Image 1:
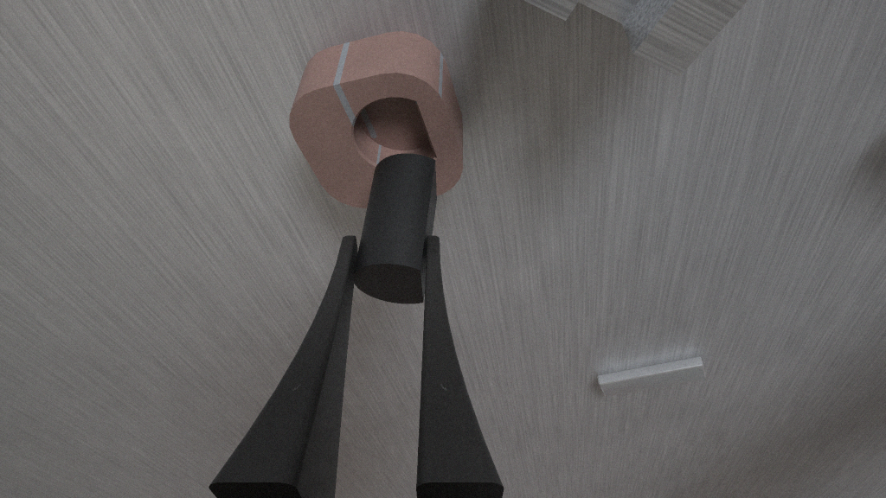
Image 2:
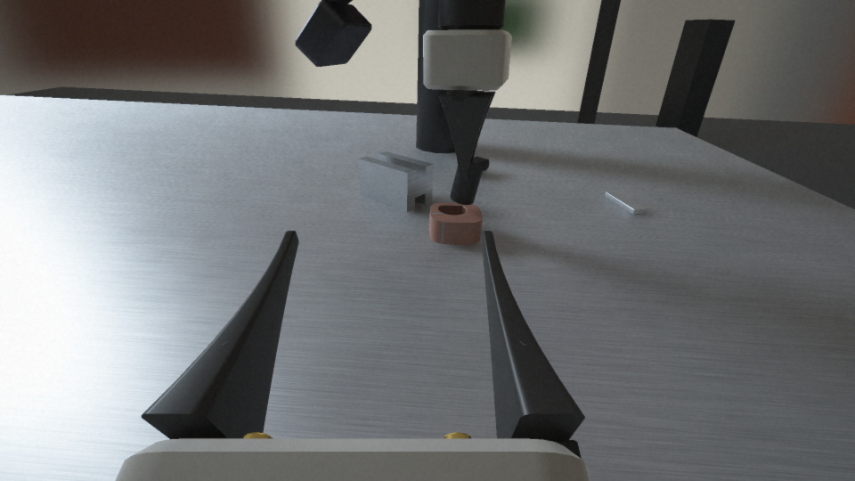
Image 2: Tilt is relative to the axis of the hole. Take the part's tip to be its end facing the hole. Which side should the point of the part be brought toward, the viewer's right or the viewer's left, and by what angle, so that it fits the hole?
The viewer's right, 10°
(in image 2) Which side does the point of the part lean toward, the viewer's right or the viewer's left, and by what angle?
The viewer's left, 10°
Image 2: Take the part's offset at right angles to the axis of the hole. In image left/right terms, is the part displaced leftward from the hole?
No
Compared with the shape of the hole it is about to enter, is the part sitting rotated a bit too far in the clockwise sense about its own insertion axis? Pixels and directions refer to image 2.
Yes
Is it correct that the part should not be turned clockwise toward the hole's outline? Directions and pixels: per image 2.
Yes
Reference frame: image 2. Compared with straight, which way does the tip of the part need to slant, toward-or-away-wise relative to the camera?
Toward the camera
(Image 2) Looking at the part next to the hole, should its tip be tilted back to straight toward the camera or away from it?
Its tip should be tilted back toward the camera.
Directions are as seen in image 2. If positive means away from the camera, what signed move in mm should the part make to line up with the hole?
-3.1 mm
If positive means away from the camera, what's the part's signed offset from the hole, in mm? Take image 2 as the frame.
+3.1 mm
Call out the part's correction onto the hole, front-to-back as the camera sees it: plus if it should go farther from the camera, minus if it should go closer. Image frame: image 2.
-3.1 mm
